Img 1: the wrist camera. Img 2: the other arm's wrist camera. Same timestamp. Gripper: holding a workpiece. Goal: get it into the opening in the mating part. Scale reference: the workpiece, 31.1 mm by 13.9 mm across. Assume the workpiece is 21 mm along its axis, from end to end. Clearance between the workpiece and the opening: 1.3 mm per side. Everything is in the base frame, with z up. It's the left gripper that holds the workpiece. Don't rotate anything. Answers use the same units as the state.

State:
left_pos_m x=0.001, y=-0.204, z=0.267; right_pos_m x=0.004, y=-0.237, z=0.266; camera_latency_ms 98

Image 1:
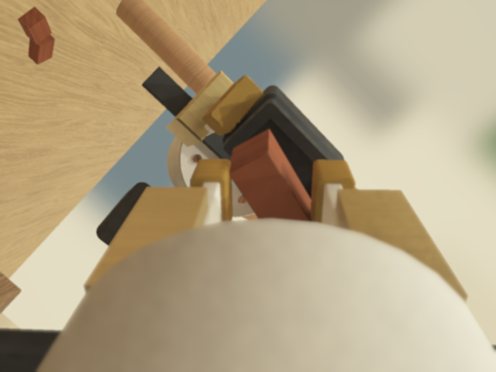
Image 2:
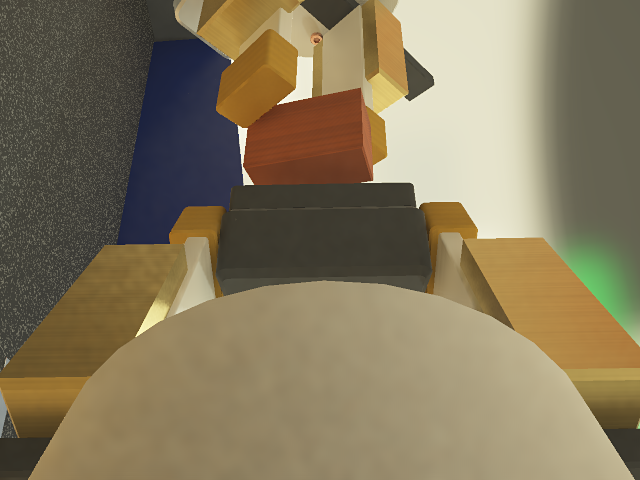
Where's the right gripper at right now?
x=0.004, y=-0.237, z=0.266
